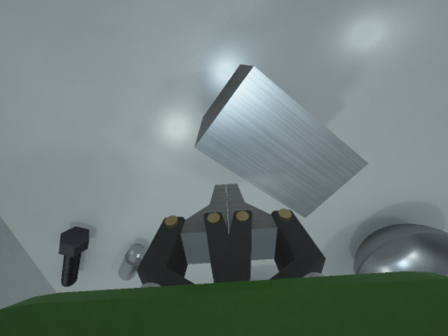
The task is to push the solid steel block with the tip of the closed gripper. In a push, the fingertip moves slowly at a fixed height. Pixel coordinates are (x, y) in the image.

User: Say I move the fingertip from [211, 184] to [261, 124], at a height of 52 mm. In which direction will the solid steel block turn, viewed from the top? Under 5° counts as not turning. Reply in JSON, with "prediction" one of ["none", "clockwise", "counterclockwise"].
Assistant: {"prediction": "clockwise"}
